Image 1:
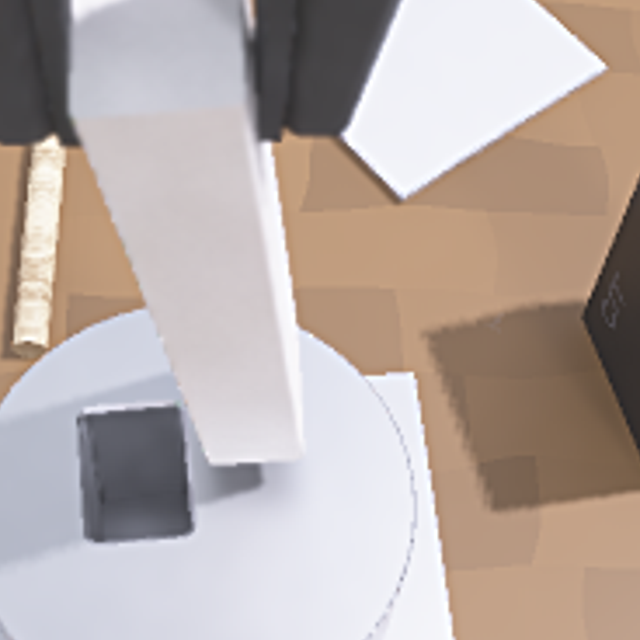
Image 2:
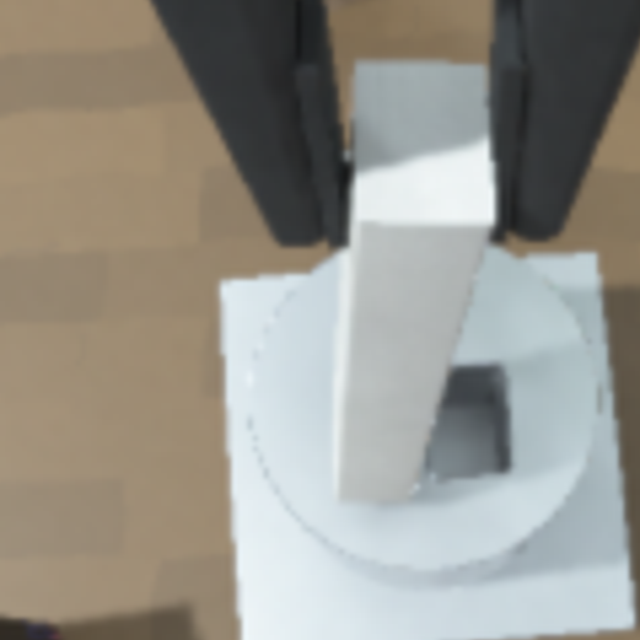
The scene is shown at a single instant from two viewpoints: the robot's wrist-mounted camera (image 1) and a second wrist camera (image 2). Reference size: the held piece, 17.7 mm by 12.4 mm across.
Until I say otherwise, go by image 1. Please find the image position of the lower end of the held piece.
(253, 397)

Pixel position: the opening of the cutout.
(135, 470)

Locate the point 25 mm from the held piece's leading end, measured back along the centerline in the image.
(236, 329)

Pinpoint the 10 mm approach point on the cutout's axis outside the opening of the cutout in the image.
(131, 440)

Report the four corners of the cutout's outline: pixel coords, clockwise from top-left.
(81, 411), (181, 402), (193, 532), (88, 541)

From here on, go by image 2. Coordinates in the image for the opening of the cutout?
(466, 419)

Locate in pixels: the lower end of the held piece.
(371, 451)

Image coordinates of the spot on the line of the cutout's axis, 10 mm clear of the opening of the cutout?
(468, 407)

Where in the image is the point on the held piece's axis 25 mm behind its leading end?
(380, 397)

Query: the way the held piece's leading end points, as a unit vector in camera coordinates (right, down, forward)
[-0.11, 0.20, 0.97]

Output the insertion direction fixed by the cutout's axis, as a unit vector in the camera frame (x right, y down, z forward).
[-0.02, 0.06, 1.00]

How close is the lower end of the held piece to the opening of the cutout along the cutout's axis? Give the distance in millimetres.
8.0 mm

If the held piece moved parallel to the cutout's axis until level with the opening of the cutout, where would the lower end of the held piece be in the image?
(373, 459)

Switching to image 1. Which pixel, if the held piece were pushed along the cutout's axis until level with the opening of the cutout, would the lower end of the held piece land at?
(252, 423)

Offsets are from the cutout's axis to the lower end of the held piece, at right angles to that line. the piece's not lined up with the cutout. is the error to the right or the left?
to the right

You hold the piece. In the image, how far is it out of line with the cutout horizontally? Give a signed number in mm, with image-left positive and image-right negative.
-16.1 mm

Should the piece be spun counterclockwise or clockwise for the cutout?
Counterclockwise

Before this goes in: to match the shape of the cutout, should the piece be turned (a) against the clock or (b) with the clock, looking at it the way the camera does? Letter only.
a

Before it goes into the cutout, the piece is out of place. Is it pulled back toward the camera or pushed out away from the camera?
Pushed out

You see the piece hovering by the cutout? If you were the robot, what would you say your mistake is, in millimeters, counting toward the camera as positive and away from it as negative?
-6.0 mm

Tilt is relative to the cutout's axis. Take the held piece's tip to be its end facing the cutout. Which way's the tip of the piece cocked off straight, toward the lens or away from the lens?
Away

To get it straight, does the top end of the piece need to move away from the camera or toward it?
Away

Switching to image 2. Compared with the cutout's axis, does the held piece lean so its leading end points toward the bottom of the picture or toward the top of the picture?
Down

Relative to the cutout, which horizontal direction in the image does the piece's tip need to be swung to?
Right
